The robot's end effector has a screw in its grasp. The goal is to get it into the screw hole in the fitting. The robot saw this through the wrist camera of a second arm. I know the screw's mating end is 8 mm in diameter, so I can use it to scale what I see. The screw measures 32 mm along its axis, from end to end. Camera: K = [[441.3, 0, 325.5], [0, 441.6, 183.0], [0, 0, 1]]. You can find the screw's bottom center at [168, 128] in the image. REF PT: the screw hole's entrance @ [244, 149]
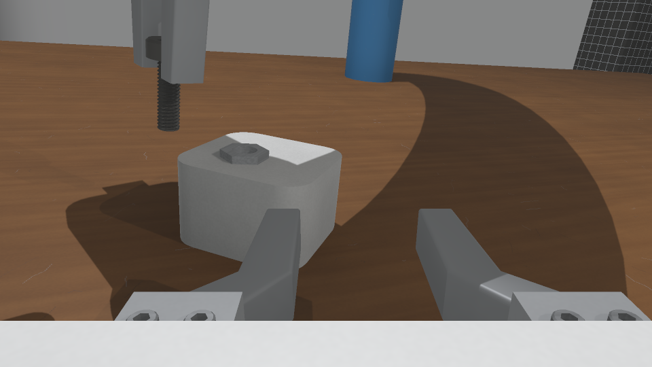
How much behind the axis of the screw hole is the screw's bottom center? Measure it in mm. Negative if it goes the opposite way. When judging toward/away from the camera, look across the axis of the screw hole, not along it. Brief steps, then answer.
Bottom at [168, 128], screw hole at [244, 149]
Gap along the axis ≈ 2.8 mm
Pushed straight in, it lands at [168, 135]
Its miss has a component of 12.9 px away from the viewer
Scale that way ≈ 0.83 px/mm
Offset = 12.9 / 0.83 = 15.5 mm
=> +15.5
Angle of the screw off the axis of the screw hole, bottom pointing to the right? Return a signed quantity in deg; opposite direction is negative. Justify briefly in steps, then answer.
Bottom at [168, 128]
10 mm back along its center line: [168, 101]
If it were straight, that would be at [167, 101]
The difference has a component of 1.5 px to the right
At about 2.93 px/mm, that's 1.5 / 2.93 = 0.5 mm
Its tail end leans asin(0.5 / 10) = 3° that way, so its bottom points to the left
=> -3
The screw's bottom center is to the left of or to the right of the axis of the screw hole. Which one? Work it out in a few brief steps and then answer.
Bottom at [168, 128], screw hole at [244, 149]
Gap along the axis ≈ 2.8 mm
Pushed straight in, it lands at [168, 135]
Its miss has a component of 75.9 px to the left
Scale that way ≈ 2.84 px/mm
Offset = 75.9 / 2.84 = 26.7 mm
=> Left
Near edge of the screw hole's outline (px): [245, 153]
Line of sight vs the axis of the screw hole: 72 degrees
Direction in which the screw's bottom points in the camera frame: [-0.15, 0.90, 0.40]
